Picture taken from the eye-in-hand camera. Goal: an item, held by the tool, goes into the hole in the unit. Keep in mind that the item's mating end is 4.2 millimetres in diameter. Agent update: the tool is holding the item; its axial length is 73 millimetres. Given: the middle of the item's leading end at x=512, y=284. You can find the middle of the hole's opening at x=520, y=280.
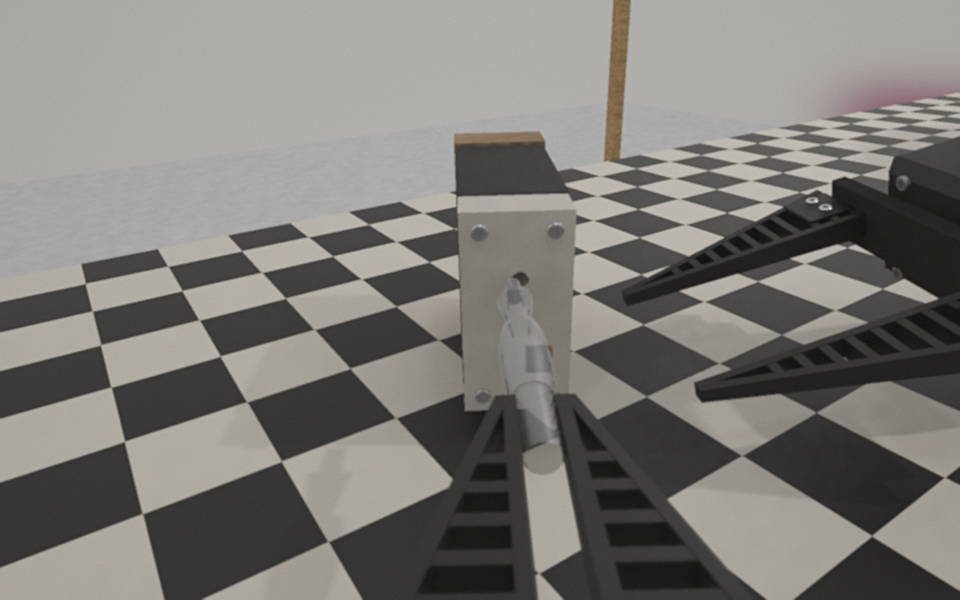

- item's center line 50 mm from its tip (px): x=530, y=385
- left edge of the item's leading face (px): x=504, y=286
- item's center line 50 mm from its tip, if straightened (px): x=530, y=385
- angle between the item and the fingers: 4.1°
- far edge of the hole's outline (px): x=521, y=288
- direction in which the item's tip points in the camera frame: [-0.03, -0.42, 0.91]
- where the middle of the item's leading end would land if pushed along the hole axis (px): x=511, y=281
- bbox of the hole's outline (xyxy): [511, 272, 528, 288]
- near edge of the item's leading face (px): x=510, y=277
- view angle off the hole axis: 24.0°

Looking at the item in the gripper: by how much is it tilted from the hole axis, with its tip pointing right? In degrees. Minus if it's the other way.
0.0
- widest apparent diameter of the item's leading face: 15 px
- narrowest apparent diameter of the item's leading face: 14 px
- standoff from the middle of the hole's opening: 1.9 mm
